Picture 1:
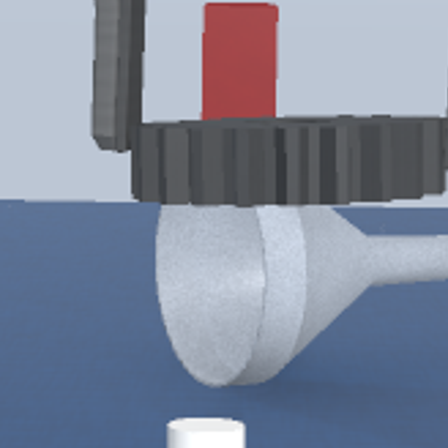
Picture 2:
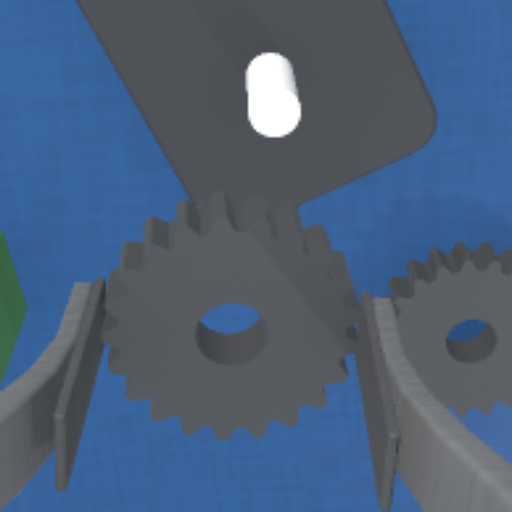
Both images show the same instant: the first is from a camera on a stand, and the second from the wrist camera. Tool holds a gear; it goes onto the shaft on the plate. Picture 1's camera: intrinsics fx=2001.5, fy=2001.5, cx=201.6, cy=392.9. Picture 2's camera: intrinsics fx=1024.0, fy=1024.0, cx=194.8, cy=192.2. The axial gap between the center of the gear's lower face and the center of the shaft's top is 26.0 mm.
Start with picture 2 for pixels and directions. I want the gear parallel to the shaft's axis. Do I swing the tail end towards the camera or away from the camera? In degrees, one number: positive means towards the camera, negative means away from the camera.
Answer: 1.0

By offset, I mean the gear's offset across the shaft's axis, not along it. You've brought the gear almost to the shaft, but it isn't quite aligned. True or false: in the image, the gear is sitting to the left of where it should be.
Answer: True

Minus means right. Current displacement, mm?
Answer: 9.5 mm

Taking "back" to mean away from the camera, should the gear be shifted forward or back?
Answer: forward
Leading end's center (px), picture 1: (288, 194)
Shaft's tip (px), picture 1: (206, 425)
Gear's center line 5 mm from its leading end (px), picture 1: (287, 155)
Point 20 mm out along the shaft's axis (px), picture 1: (209, 261)
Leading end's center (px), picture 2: (229, 304)
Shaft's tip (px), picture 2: (274, 112)
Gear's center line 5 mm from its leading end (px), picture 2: (230, 320)
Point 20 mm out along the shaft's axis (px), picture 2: (279, 153)
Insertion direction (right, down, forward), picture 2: [0.03, -0.40, 0.92]
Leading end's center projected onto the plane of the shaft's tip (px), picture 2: (229, 235)
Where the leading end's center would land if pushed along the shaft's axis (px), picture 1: (283, 390)

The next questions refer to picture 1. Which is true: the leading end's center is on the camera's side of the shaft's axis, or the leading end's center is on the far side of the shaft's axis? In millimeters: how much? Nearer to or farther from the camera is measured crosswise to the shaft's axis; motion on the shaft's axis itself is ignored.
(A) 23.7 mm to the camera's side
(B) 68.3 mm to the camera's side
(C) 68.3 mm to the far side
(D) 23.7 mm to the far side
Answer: D

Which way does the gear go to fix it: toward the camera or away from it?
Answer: Toward the camera, 23.7 mm.
